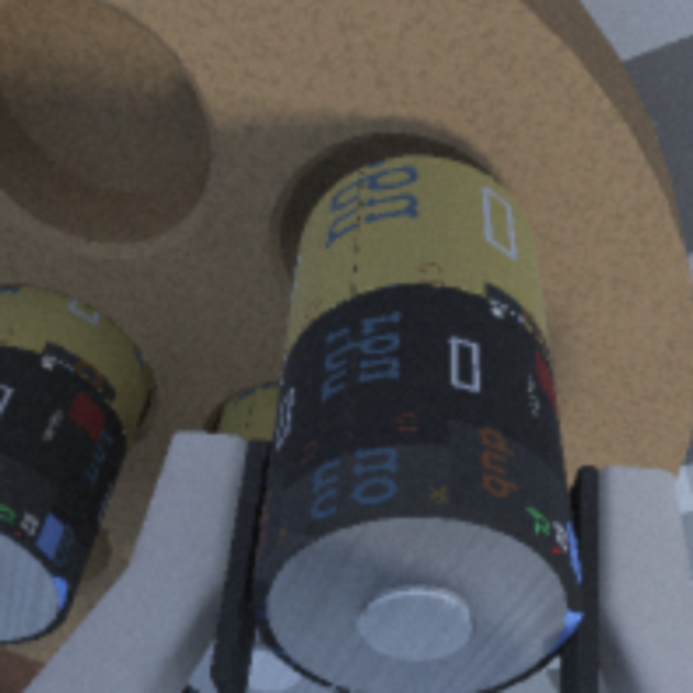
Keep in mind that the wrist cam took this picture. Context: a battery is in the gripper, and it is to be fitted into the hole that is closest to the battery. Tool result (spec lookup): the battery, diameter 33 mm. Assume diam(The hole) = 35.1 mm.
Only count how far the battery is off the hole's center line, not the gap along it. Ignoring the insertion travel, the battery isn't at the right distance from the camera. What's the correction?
Move it farther from the camera.
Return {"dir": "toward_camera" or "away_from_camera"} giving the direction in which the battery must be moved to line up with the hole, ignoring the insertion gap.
{"dir": "away_from_camera"}
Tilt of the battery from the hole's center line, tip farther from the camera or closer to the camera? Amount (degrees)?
Farther, 0.4°
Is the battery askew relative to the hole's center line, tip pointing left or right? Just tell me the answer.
Left
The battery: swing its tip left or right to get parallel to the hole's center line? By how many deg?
Right, 3.4°
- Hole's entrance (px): (395, 258)
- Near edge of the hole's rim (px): (407, 145)
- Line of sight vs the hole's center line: 33.0°
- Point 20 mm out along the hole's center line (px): (384, 341)
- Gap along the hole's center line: 9.7 mm
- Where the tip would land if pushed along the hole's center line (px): (421, 229)
